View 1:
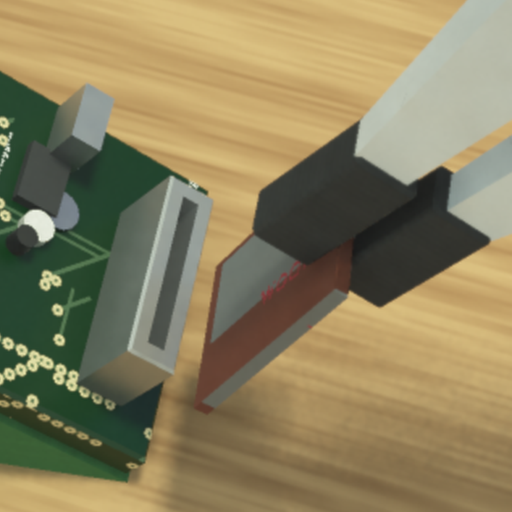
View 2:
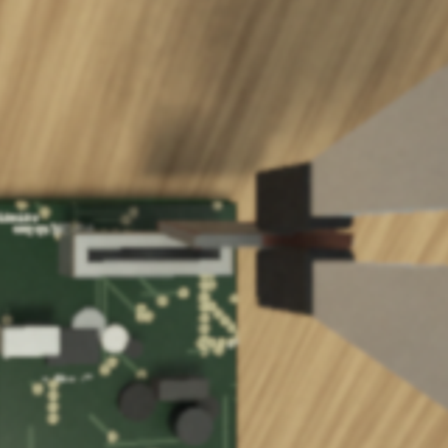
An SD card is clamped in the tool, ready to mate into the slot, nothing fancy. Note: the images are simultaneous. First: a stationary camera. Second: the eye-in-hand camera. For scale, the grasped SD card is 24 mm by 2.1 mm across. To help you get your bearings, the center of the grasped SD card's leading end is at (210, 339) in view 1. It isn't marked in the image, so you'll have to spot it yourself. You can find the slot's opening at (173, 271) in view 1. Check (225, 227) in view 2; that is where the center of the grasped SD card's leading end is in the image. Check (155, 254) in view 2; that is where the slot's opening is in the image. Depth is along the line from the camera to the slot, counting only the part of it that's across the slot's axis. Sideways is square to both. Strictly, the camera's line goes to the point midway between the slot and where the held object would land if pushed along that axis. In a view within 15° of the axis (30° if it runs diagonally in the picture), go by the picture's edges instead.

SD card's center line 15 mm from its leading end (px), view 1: (272, 284)
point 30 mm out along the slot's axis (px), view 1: (304, 183)
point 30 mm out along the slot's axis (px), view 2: (211, 258)
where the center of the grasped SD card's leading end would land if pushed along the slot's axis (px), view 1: (186, 354)

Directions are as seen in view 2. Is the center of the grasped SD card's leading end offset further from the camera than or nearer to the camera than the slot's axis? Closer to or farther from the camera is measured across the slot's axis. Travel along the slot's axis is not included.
further
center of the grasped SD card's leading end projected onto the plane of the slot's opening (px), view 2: (214, 227)

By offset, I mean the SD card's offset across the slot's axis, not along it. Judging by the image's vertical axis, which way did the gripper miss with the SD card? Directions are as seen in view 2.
Up

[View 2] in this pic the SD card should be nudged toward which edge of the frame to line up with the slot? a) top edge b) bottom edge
b

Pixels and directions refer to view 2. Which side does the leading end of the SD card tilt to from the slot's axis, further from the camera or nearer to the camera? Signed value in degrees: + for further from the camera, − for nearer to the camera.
6.5
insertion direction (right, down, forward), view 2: [-0.32, 0.01, 0.95]
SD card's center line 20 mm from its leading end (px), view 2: (255, 235)

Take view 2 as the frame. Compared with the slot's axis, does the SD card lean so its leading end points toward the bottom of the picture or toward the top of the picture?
up

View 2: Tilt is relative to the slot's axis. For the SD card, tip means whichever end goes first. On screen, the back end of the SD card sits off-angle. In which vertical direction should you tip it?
Up
